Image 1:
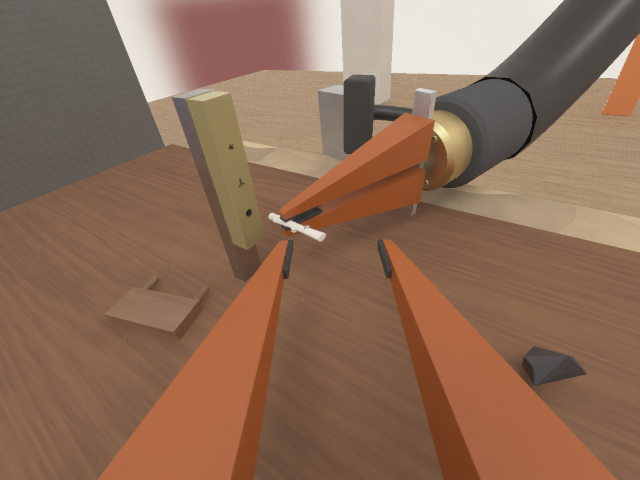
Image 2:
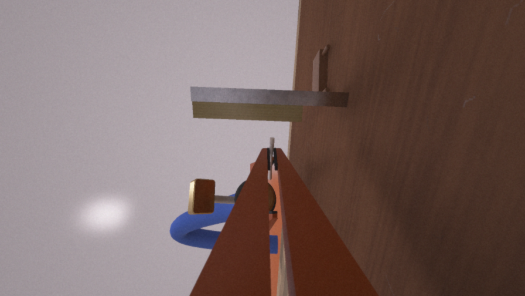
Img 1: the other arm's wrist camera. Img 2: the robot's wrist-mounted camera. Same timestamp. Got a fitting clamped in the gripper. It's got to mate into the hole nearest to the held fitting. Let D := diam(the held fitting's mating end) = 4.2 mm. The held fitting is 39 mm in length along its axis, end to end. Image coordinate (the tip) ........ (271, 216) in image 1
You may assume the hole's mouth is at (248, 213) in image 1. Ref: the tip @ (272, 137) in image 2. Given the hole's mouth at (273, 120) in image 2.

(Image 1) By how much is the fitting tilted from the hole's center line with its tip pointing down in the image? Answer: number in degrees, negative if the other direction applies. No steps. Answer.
-2.5
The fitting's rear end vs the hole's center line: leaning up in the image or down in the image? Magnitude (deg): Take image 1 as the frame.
down, 2.5 degrees
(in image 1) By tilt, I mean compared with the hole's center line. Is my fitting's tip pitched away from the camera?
Yes.
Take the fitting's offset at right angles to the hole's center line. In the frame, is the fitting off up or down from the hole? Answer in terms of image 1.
up
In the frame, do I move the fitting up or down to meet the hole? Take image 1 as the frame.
down
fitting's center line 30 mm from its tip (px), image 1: (309, 232)
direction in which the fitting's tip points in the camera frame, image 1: [-0.77, -0.33, 0.55]
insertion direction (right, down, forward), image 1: [-0.81, -0.29, 0.50]
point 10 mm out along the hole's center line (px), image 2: (272, 131)
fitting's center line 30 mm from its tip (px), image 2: (270, 169)
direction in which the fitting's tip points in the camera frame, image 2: [0.04, -0.95, -0.32]
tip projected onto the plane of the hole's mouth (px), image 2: (273, 120)
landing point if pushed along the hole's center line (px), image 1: (253, 210)
